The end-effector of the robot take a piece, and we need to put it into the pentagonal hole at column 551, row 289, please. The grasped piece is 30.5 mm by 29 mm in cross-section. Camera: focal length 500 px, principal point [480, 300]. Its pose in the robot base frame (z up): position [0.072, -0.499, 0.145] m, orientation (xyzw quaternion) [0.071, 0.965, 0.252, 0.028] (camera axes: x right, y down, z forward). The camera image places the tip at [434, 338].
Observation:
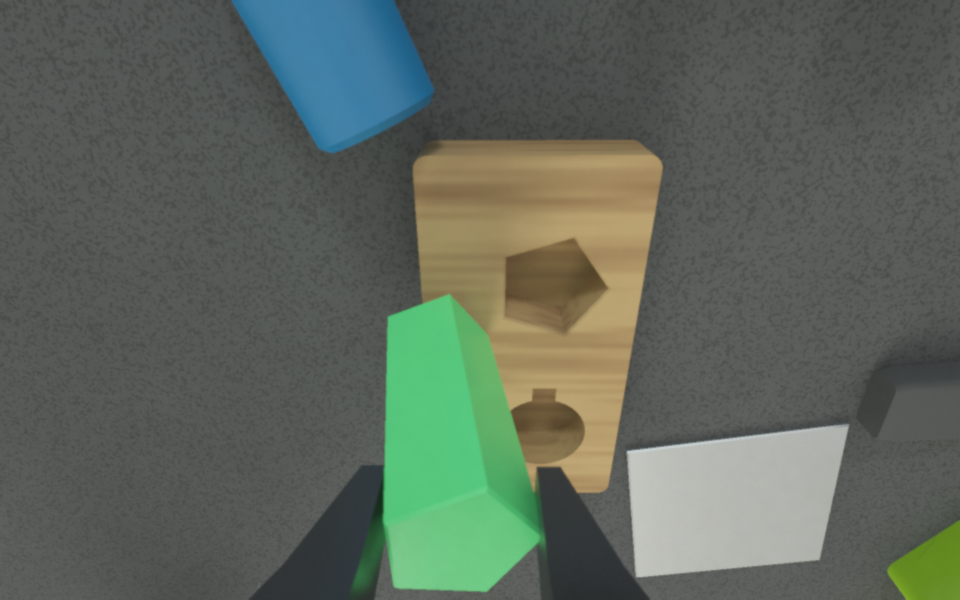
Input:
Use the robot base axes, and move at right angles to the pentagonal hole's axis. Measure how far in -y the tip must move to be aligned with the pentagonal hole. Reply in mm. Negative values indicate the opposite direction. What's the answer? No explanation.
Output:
10.4
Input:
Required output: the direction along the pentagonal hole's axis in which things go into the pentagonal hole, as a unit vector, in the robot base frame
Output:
[0.00, 0.00, -1.00]
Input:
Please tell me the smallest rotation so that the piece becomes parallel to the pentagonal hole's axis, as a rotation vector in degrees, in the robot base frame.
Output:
[2, 9, 0]
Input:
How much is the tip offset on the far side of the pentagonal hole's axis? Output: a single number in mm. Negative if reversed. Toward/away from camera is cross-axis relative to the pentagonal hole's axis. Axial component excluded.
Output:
15.2
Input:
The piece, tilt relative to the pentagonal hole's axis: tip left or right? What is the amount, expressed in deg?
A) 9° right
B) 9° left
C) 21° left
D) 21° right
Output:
B
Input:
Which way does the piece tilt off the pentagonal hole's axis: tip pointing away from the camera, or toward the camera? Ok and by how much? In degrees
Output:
toward, 1°
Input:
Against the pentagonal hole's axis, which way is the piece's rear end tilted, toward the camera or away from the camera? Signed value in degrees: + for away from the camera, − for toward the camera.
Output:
1
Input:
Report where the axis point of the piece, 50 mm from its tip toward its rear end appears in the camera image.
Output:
[451, 469]
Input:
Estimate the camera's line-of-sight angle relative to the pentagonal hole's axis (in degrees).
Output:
29°
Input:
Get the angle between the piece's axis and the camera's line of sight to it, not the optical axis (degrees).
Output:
34°
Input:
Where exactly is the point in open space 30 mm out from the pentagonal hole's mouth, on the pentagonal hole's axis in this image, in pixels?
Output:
[565, 349]
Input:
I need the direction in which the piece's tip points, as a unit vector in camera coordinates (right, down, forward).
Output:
[-0.15, -0.49, 0.86]
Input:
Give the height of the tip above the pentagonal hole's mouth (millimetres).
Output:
2.7 mm
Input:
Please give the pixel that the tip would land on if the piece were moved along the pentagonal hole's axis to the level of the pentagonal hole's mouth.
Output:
[435, 333]
